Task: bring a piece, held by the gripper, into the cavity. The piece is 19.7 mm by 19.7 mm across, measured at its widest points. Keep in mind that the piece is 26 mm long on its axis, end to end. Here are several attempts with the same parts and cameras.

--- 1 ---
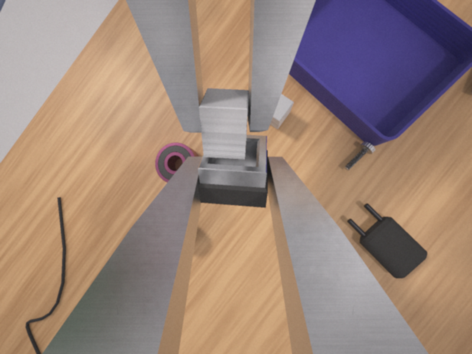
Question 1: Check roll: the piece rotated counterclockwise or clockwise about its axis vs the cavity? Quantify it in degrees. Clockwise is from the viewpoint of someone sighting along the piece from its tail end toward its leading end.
2° counterclockwise

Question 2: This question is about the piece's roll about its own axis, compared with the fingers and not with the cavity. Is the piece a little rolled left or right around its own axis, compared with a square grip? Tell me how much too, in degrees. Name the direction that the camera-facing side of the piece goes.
5° left

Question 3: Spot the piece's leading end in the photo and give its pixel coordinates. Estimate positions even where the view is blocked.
(226, 147)

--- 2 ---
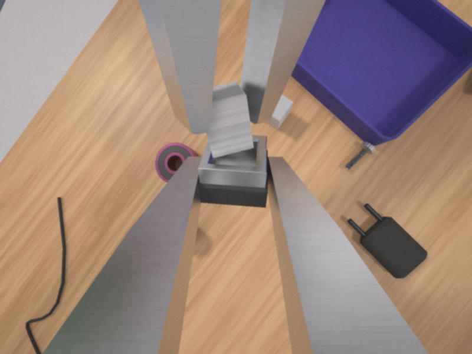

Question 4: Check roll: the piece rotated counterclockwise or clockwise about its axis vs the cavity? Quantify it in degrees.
17° counterclockwise

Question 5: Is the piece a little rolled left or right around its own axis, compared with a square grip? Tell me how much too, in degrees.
25° left

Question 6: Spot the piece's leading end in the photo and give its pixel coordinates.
(230, 143)

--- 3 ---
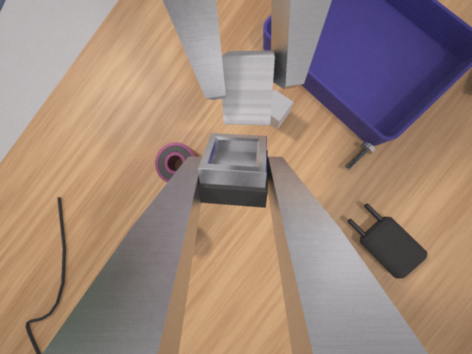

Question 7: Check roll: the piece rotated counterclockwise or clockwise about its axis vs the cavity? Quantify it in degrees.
1° clockwise

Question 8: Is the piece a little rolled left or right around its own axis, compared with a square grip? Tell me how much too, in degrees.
20° left

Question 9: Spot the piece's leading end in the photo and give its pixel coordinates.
(248, 117)
